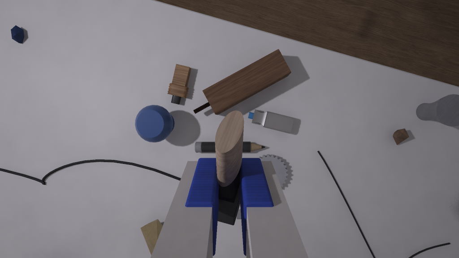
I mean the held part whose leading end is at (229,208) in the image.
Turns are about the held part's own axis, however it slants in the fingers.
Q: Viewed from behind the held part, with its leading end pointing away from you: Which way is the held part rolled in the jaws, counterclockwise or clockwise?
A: clockwise

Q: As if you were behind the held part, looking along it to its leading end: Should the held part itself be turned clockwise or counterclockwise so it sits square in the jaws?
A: counterclockwise

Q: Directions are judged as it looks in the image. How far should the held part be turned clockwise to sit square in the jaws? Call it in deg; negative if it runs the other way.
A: -16

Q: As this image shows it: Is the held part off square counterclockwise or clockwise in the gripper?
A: clockwise
